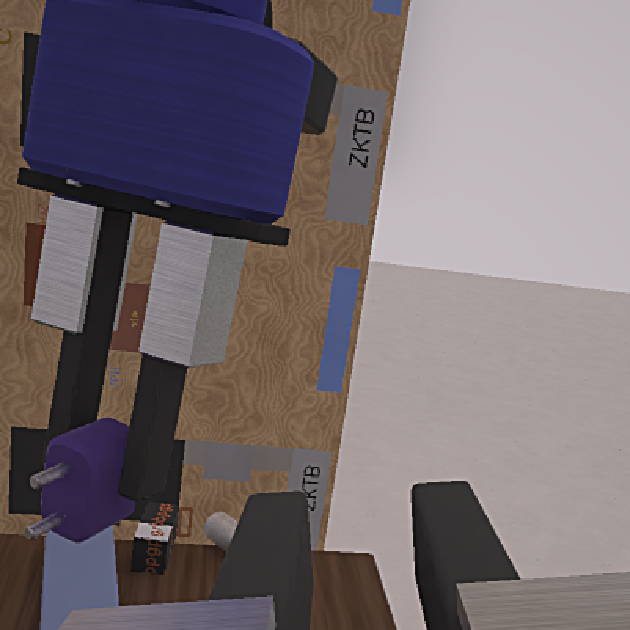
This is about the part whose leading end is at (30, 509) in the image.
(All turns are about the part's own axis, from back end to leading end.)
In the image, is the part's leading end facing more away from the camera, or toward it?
toward
